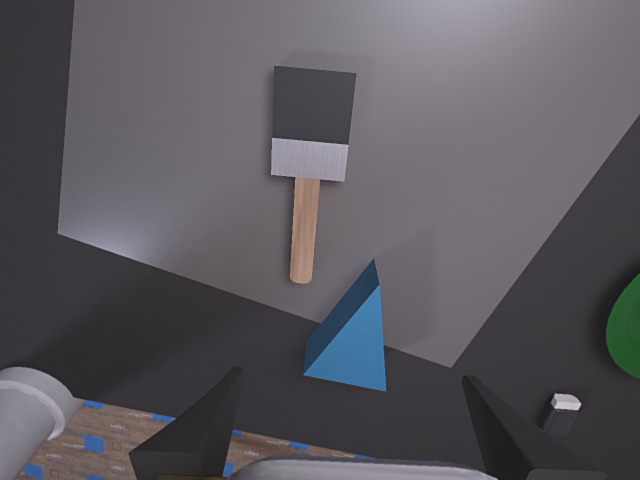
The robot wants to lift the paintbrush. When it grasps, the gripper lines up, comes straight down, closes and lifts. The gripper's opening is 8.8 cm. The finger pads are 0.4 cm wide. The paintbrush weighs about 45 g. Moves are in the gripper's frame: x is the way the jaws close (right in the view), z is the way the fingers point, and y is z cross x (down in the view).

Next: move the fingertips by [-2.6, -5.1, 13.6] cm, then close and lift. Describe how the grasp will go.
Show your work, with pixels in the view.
Open fingertips: [246, 168] and [372, 170]
Their height above the table: 2.0 cm
Way in: clear.
Between the pads: nothing. They close 0.7 cm short of it.
Answer: The fingers miss it, and close on air.

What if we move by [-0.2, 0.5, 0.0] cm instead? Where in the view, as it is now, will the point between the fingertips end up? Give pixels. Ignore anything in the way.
[345, 384]

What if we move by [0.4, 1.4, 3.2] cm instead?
[356, 347]
